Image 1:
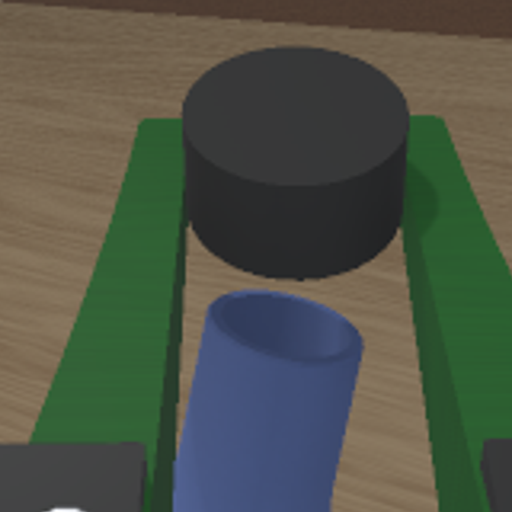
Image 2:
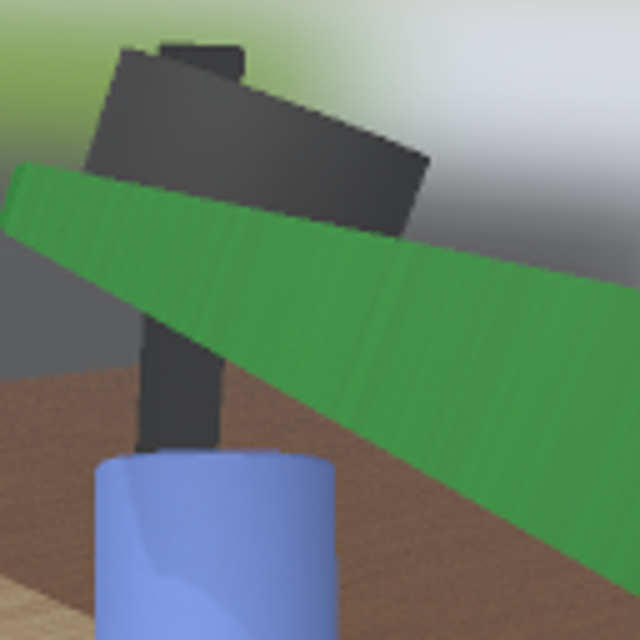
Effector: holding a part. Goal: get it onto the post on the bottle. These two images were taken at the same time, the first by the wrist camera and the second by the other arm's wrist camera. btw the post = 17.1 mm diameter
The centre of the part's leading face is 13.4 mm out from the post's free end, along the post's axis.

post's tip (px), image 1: (285, 324)
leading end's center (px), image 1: (294, 202)
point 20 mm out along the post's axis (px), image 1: (323, 143)
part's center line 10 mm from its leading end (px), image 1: (295, 126)
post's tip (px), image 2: (215, 464)
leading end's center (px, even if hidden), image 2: (218, 270)
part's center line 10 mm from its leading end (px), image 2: (267, 132)
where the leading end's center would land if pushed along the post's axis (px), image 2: (218, 461)
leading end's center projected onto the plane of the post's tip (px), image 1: (269, 323)

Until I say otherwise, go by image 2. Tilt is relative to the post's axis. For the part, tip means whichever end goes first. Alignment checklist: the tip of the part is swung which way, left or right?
left

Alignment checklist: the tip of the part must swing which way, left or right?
right

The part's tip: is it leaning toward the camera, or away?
away

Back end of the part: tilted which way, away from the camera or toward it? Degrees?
Toward the camera, 16.8°

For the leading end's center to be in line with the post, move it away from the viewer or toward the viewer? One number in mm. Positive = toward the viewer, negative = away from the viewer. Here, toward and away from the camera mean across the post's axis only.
-2

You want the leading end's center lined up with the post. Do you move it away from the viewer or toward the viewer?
away

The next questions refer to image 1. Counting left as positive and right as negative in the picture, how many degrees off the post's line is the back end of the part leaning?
8.4°

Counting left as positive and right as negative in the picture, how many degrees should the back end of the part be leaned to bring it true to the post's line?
-8.4°
